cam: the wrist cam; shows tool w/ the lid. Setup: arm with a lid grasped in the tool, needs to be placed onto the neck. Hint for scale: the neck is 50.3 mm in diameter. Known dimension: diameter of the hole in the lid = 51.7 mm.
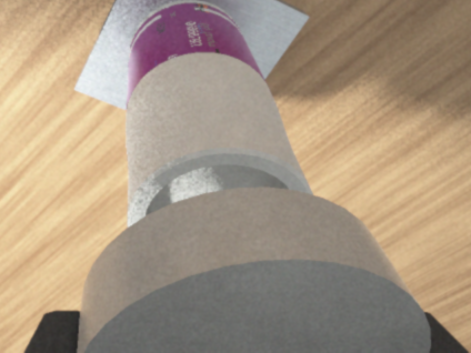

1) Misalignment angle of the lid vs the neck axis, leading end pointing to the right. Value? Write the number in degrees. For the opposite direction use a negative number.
-3
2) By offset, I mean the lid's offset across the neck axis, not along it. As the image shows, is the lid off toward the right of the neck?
No
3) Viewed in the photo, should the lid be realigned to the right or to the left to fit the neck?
Right
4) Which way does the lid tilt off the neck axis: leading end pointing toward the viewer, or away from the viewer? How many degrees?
1° away
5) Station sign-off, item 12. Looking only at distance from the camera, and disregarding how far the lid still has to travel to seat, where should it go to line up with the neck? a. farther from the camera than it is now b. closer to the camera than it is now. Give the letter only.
a
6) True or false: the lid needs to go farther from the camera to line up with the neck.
True
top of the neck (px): (220, 224)
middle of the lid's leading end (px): (231, 300)
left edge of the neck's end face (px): (133, 238)
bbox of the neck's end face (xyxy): [130, 153, 312, 282]
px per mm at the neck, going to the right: 3.8
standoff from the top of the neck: 32.5 mm
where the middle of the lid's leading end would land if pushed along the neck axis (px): (208, 181)
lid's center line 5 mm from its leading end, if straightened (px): (236, 326)
